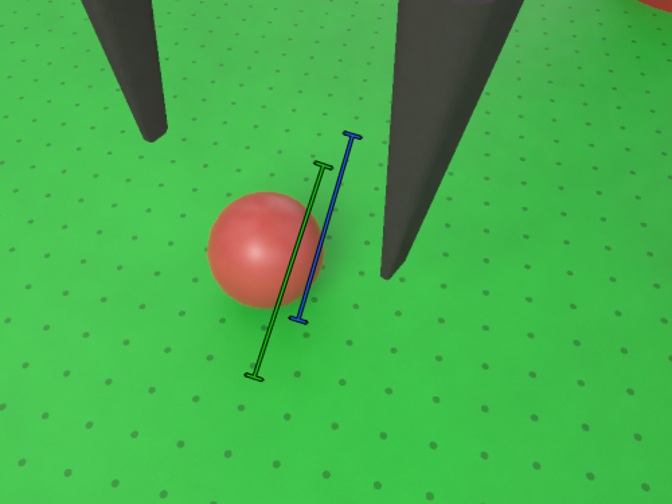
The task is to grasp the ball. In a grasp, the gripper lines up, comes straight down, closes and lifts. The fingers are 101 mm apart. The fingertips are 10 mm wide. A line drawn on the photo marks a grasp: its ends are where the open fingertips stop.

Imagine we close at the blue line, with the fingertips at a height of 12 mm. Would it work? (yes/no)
no
